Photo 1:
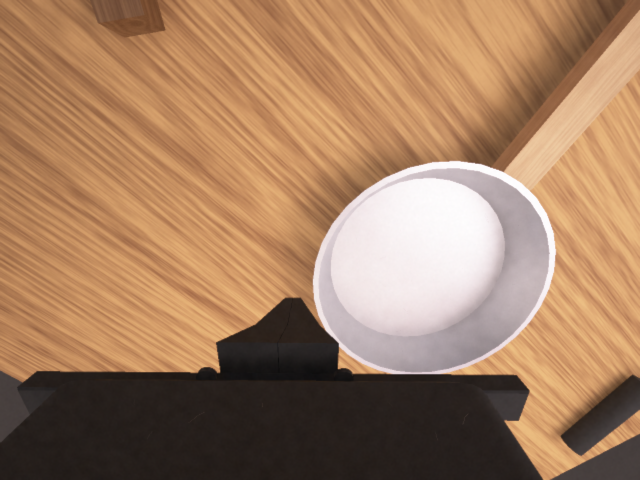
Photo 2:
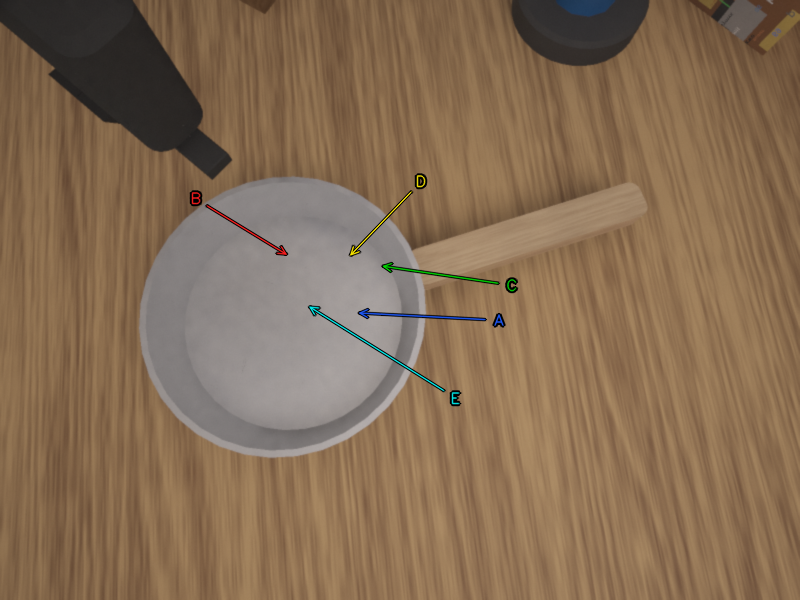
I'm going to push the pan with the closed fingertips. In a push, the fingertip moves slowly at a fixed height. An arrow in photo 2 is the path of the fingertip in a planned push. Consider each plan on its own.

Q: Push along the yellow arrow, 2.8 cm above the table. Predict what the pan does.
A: It slides along with almost no turn.

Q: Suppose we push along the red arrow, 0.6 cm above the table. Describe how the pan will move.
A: It slides, and turns clockwise by about 10° (seen from above).
